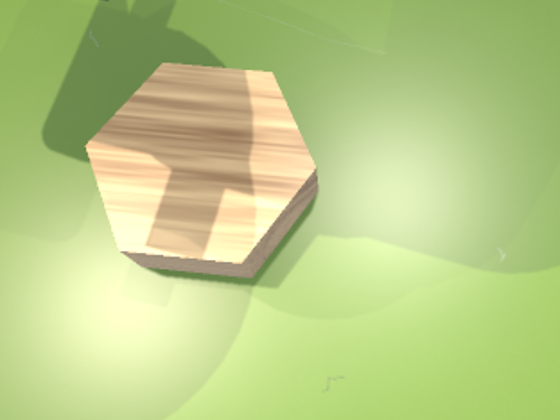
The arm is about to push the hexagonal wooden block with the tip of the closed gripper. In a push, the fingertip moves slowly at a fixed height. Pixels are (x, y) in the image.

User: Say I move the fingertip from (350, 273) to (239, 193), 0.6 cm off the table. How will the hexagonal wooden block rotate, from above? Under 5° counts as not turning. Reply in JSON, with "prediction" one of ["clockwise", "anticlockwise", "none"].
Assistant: {"prediction": "none"}

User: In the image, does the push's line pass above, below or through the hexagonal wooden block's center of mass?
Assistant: Through it

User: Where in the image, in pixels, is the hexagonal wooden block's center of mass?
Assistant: (206, 169)
